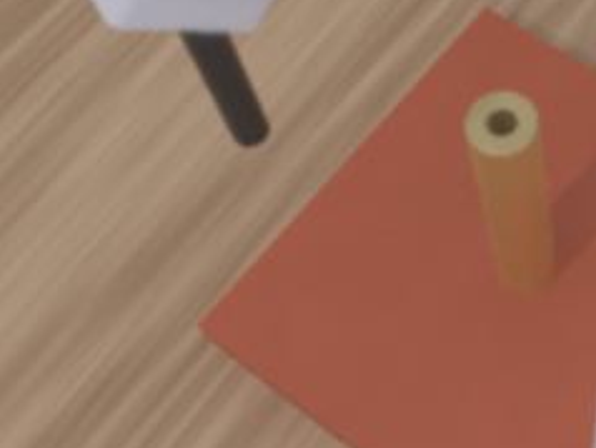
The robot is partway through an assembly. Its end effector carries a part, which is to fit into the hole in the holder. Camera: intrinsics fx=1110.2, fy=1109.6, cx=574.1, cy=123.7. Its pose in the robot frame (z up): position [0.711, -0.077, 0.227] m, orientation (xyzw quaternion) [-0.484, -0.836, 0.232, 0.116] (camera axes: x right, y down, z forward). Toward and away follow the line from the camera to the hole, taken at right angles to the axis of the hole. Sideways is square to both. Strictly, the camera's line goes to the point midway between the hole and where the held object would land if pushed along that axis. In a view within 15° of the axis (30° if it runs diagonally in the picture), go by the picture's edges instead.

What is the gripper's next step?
Swing the part's back end 3° left, pivoting on its leading end. Move the part 33 mm right and 11 mm farther from the camera. Then push it straight in.
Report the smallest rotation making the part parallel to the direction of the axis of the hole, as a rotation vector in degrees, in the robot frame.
[3, 1, 0]
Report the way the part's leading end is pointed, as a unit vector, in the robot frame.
[0.01, -0.05, -1.00]
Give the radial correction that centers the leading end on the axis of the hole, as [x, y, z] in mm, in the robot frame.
[-32.6, 12.4, 0.0]
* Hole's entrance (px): [501, 121]
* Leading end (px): [250, 130]
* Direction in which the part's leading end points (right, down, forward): [-0.02, 0.49, 0.87]
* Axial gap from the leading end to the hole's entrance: 36 mm
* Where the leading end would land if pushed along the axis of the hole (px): [318, 248]
